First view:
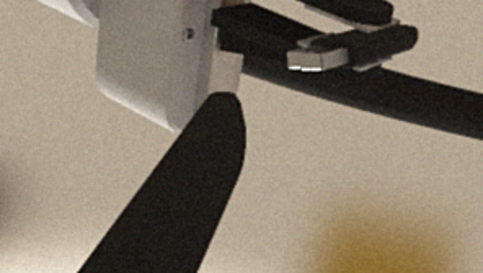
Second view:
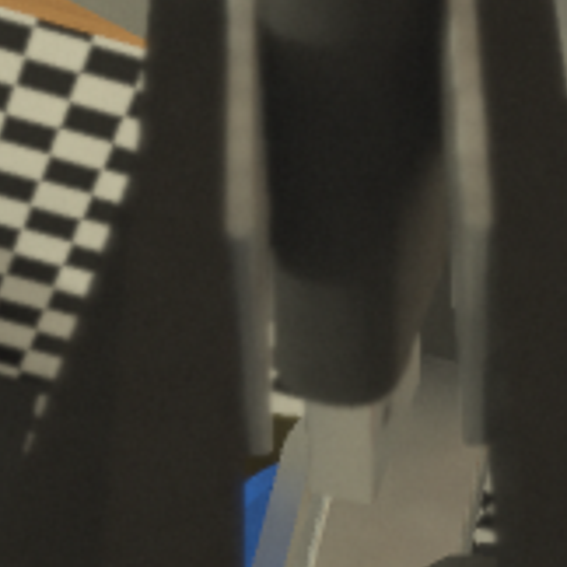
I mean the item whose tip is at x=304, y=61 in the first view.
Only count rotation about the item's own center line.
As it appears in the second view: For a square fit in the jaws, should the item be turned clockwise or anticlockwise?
anticlockwise
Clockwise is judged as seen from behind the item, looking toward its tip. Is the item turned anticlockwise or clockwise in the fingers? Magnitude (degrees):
clockwise, 18 degrees
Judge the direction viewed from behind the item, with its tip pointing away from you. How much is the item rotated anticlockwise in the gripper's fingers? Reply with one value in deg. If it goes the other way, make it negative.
-18
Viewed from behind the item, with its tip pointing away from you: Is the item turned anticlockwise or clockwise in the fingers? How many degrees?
clockwise, 18 degrees
